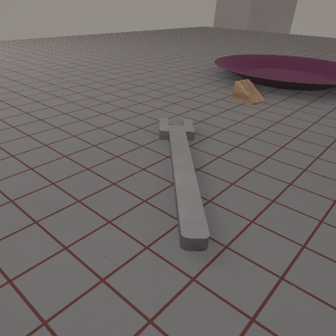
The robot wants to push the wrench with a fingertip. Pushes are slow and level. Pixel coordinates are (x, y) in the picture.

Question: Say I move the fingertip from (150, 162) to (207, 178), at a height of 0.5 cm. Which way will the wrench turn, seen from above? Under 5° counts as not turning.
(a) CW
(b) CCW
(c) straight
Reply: b
